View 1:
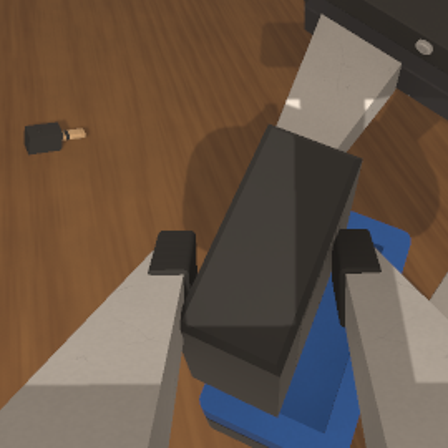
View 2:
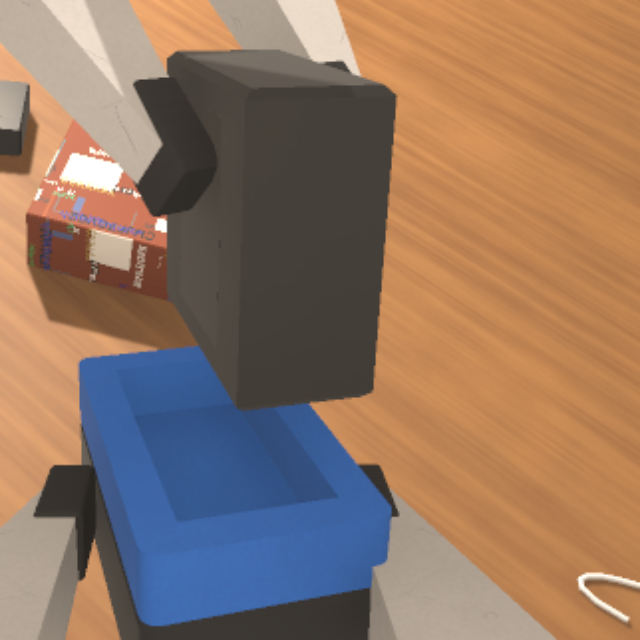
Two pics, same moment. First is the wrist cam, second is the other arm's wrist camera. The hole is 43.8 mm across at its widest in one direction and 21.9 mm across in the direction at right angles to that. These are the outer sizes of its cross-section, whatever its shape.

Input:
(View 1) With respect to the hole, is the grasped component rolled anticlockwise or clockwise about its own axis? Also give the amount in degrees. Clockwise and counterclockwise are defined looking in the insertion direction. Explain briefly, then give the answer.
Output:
Across its leading end, its midline runs from (238, 288) to (308, 319)
Matched to the hole, that would run from (237, 289) to (308, 319)
So it's rolled about 1° clockwise
=> clockwise, 1°

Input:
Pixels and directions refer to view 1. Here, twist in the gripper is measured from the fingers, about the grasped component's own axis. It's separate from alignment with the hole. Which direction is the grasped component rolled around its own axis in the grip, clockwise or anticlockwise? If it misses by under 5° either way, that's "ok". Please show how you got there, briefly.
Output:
Across its leading end, its midline runs from (238, 288) to (308, 319)
Square in the fingers, that would run from (234, 304) to (310, 303)
So it's rolled about 24° clockwise
=> clockwise
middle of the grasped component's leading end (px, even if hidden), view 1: (272, 304)
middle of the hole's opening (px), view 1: (311, 315)
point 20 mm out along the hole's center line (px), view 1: (315, 289)
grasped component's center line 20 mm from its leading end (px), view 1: (273, 275)
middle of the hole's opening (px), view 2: (212, 425)
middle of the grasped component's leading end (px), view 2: (257, 344)
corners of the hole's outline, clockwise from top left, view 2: (114, 369), (237, 356), (338, 497), (177, 522)
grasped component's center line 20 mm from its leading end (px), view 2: (261, 219)
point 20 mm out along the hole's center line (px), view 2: (214, 302)
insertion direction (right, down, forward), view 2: [-0.01, 0.95, 0.32]
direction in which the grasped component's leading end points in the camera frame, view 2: [-0.01, 0.95, 0.32]
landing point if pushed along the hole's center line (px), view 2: (255, 406)
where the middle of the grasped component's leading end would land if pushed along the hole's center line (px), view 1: (272, 317)
